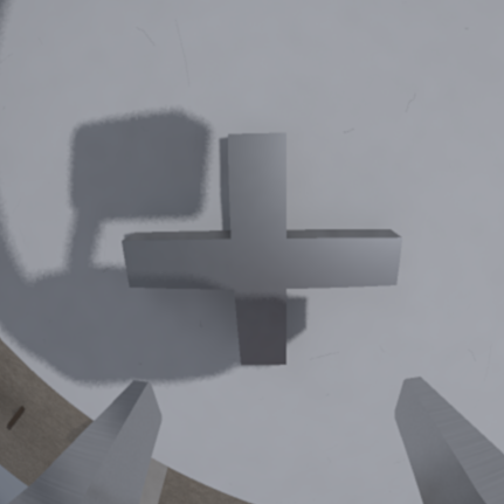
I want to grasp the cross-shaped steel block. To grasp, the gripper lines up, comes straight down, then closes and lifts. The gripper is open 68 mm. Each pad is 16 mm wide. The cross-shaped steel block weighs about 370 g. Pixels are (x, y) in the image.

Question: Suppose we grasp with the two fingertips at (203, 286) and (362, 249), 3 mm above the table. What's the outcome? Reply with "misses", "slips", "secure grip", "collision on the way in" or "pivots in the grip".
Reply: collision on the way in
